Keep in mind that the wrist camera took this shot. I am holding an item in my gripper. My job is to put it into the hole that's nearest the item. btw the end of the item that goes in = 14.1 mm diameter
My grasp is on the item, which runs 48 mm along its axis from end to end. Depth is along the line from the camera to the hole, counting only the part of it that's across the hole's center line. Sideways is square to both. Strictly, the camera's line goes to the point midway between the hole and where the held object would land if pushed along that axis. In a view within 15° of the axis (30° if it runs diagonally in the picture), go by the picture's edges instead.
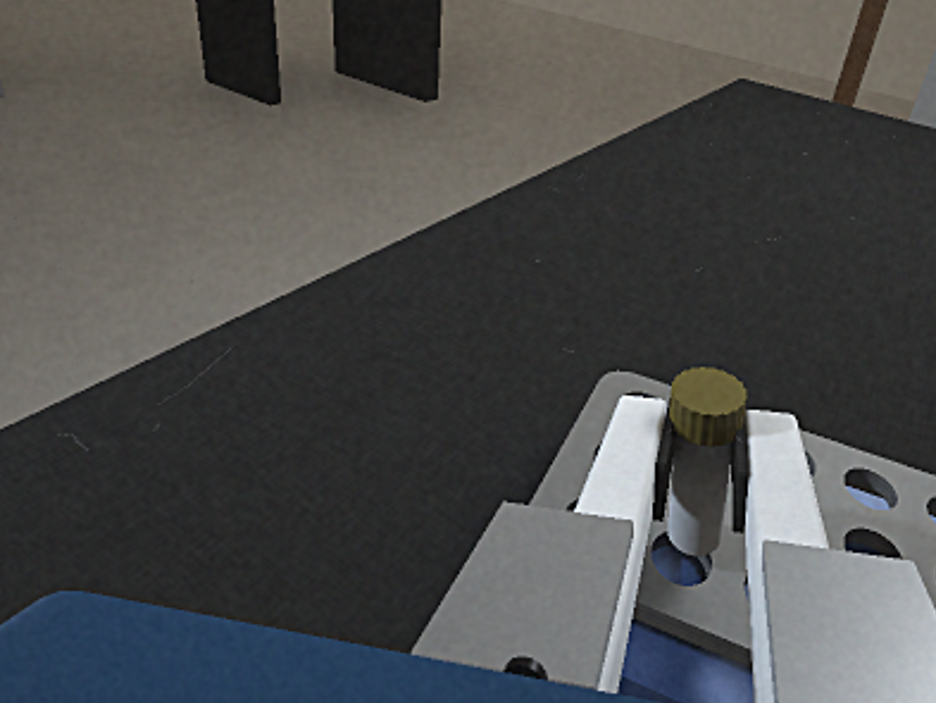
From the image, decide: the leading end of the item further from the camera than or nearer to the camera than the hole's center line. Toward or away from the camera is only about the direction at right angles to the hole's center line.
further
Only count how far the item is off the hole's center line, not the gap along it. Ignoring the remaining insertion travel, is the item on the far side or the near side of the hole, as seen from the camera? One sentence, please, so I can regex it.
It is on the far side.
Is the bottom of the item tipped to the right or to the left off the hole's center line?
right
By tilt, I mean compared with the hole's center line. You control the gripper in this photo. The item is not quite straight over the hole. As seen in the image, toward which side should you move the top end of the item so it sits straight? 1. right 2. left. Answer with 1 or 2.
1
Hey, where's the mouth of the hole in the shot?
(681,557)
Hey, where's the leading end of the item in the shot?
(694,535)
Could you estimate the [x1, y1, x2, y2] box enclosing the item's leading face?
[670, 516, 718, 556]
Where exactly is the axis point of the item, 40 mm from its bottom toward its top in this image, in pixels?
(706,416)
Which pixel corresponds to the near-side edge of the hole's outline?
(673,582)
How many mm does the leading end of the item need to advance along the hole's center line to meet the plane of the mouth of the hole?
4 mm
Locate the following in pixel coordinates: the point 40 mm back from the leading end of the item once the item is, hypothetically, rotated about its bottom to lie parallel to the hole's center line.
(730,422)
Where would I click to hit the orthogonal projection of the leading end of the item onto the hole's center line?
(684,547)
